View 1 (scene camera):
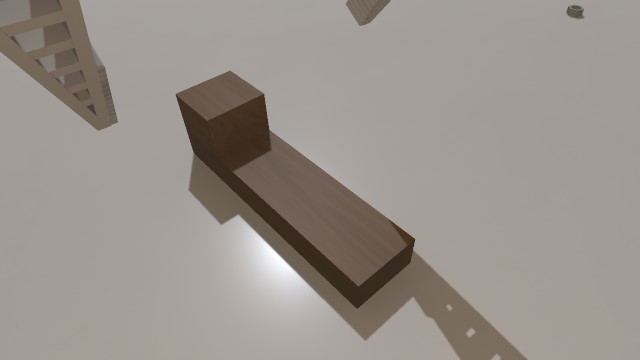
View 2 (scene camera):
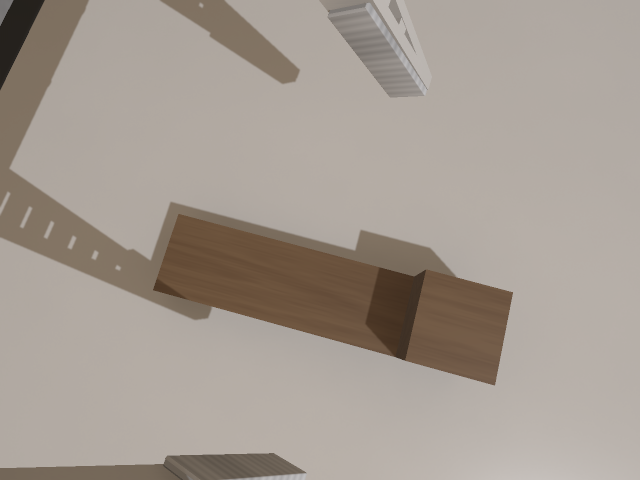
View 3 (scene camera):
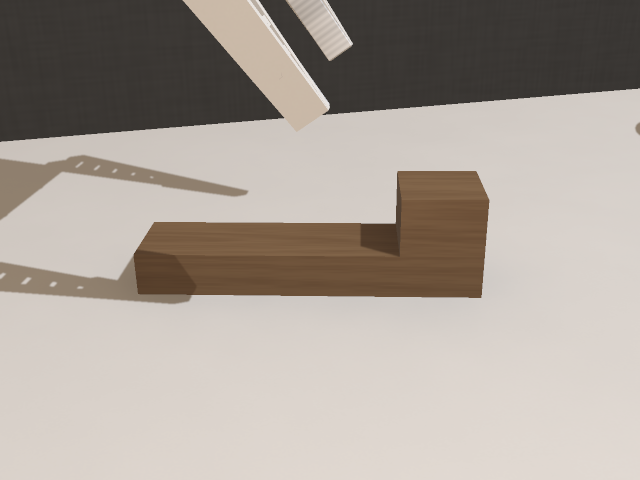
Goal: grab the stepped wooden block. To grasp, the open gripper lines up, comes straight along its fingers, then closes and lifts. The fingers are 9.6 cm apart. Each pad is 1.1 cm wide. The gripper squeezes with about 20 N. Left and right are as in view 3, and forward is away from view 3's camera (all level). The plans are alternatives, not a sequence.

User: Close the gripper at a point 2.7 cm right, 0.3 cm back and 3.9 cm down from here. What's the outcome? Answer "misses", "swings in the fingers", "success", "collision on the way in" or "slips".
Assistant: success

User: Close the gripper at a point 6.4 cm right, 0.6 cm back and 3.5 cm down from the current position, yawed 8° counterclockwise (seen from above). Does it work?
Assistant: No

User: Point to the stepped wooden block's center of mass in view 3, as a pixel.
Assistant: [340, 247]

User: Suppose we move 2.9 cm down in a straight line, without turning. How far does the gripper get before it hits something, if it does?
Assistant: All the way

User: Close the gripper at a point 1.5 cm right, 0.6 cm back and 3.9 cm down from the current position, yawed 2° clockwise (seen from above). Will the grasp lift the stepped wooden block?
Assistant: No

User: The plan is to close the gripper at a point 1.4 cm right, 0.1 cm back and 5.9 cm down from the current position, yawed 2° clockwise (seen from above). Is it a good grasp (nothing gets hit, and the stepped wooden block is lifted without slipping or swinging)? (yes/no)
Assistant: yes

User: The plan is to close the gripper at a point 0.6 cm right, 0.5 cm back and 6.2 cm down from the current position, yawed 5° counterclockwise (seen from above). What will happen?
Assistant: It's held firmly, and lifts cleanly.

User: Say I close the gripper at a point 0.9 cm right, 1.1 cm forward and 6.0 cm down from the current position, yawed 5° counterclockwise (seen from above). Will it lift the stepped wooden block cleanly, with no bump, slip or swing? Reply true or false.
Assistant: true

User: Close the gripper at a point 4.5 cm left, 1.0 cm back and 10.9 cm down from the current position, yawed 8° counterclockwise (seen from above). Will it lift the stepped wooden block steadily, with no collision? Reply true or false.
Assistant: false
